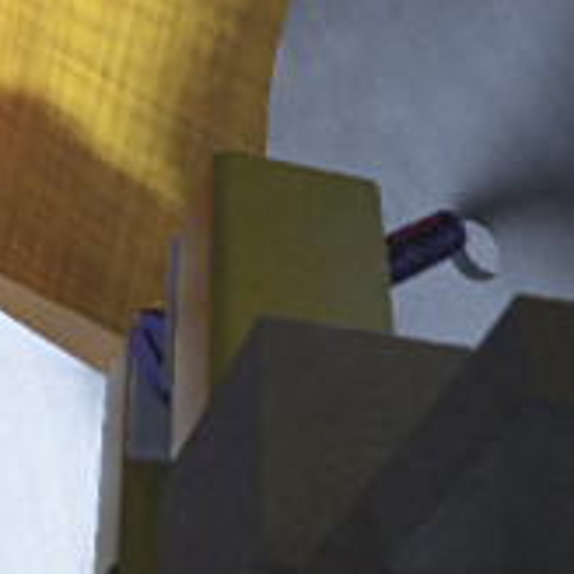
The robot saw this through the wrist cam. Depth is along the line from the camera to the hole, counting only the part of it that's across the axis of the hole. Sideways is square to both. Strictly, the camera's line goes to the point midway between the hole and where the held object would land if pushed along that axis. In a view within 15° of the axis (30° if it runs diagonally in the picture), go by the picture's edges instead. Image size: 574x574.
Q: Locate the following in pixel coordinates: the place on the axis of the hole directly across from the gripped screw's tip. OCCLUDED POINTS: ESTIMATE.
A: (471, 252)
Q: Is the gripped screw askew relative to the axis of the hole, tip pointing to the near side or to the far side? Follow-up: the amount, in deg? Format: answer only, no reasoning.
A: near side, 1°
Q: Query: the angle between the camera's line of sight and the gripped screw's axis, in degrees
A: 47°
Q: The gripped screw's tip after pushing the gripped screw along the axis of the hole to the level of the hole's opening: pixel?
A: (451, 231)
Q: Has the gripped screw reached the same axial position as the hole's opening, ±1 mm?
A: yes
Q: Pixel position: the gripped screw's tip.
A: (449, 232)
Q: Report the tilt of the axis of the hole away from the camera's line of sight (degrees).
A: 46°
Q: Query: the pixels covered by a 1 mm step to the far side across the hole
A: 7.2
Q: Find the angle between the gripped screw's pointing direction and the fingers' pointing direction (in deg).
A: 53°
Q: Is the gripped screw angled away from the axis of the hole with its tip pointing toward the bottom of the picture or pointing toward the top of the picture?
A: down
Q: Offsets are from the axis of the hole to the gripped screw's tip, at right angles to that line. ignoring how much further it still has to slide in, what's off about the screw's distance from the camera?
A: it's too far
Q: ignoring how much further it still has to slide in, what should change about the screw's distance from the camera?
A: make it closer
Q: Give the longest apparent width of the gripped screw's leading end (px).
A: 48 px
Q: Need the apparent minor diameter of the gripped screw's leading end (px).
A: 34 px
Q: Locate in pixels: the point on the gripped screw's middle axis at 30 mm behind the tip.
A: (210, 341)
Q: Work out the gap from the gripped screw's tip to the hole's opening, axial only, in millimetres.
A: 0 mm
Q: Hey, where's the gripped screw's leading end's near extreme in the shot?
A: (464, 223)
